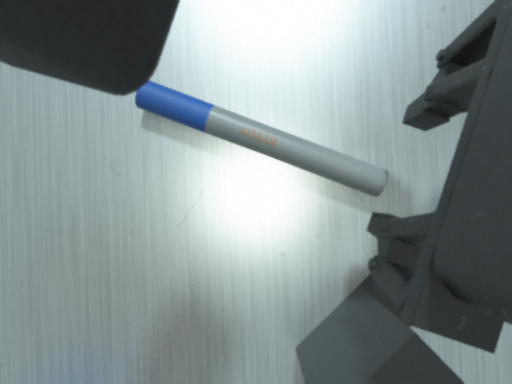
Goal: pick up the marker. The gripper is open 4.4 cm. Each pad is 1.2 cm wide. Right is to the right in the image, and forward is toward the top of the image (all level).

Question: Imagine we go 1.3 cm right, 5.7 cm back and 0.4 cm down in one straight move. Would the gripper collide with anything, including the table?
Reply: Yes
